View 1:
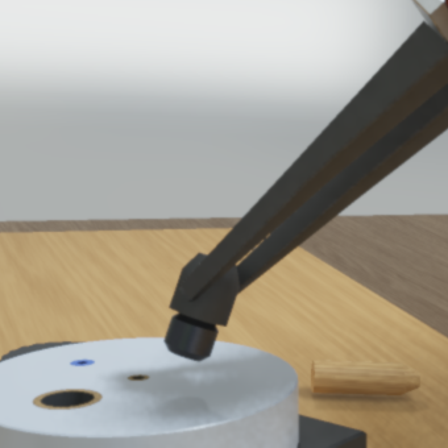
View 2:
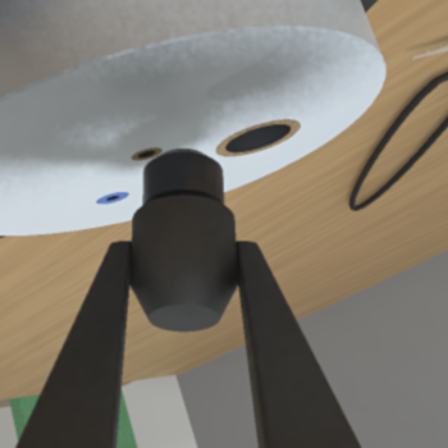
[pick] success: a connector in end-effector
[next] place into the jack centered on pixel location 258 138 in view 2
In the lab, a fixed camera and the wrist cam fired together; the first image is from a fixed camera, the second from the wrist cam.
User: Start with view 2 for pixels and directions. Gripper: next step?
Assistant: Swing the connector's back end 12 degrees to the right and 17 degrees further from the camera, pivoting on its tip. Shift the connector 18.5 mm to the right and 35.1 mm further from the camera. Then push it straight in.
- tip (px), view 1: (184, 355)
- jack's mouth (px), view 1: (67, 399)
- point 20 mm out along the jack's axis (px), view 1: (66, 339)
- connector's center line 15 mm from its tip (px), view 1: (198, 313)
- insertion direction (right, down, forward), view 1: [0.01, 1.00, 0.05]
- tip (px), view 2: (183, 163)
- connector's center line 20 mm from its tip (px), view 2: (183, 247)
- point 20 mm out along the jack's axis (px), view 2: (282, 211)
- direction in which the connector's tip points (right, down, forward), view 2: [0.00, -0.83, 0.56]
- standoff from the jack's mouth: 11.3 mm
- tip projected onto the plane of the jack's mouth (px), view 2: (169, 116)
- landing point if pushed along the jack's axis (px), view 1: (185, 387)
